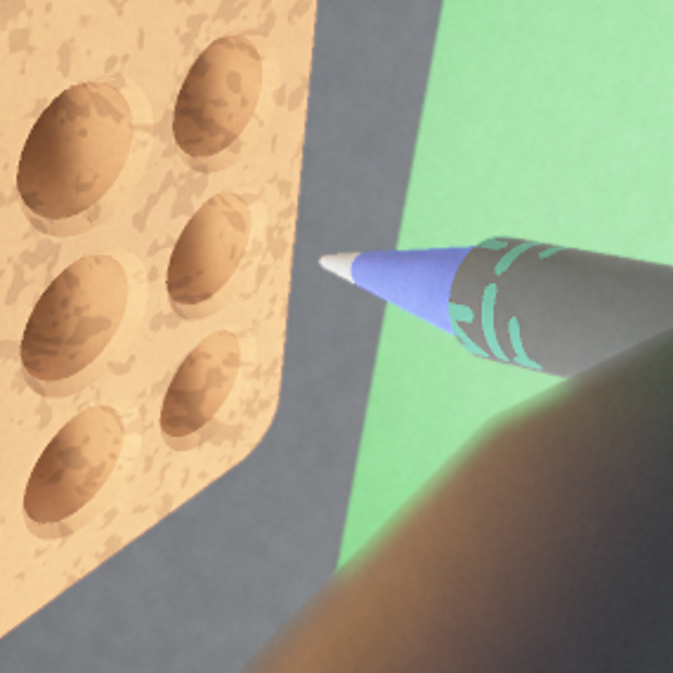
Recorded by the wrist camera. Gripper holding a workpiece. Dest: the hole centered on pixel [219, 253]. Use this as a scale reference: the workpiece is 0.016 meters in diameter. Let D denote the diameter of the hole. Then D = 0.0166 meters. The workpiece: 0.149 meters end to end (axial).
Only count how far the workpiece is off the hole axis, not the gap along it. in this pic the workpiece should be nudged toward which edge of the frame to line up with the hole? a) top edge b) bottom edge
b
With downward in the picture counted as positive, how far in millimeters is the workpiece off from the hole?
-4.9 mm
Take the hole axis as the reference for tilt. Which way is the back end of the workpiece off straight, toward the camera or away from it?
Toward the camera, by 25°.
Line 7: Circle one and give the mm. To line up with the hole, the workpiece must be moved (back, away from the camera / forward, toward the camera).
Forward, toward the camera, 8.5 mm
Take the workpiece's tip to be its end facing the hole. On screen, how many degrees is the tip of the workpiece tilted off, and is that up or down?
7°, down
